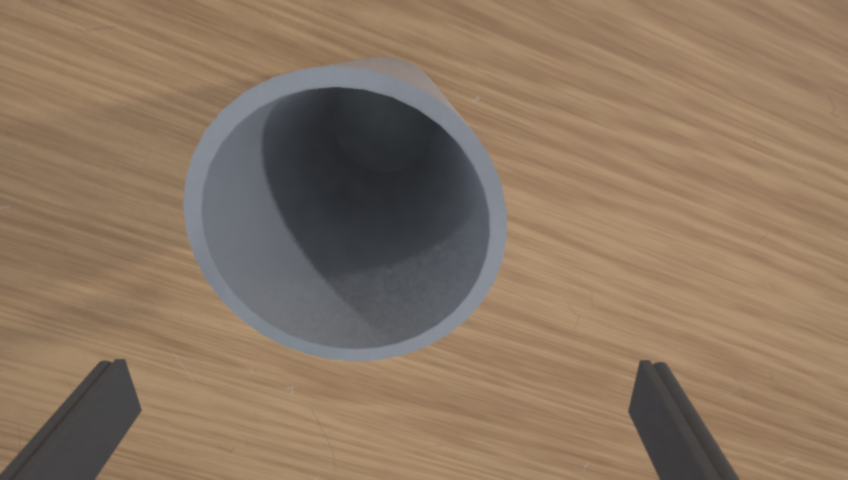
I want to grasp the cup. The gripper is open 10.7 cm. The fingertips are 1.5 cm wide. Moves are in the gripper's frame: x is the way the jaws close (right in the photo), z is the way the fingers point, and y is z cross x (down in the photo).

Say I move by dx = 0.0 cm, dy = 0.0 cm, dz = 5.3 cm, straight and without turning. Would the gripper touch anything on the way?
No.

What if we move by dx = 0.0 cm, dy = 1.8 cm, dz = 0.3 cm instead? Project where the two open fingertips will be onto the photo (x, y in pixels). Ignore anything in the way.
(161, 432) and (615, 434)

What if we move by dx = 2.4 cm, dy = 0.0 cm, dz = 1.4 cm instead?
(266, 342) and (713, 343)
